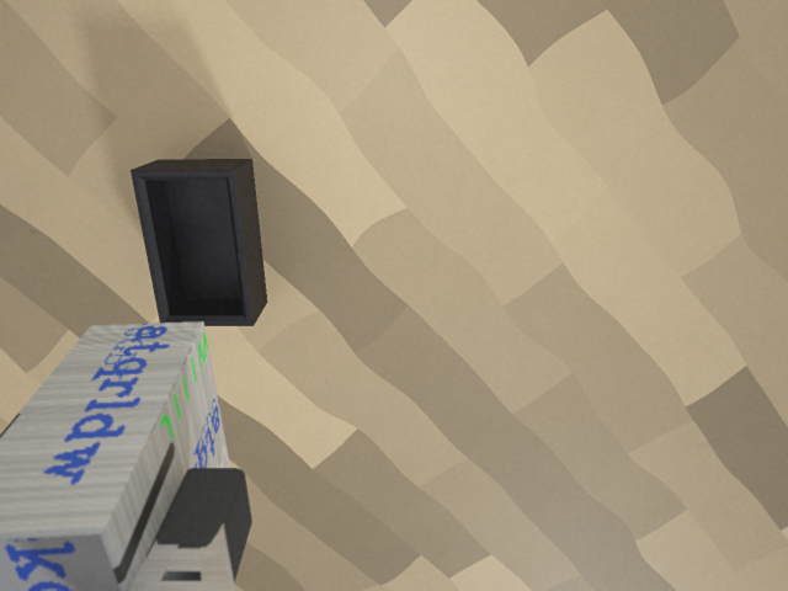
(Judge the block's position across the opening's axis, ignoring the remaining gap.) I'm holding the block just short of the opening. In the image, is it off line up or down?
down
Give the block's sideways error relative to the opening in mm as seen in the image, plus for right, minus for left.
+10.2 mm
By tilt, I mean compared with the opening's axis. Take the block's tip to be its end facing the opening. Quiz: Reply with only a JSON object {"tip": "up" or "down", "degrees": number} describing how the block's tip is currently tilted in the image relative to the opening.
{"tip": "up", "degrees": 4}
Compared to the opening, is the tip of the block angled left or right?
Left.
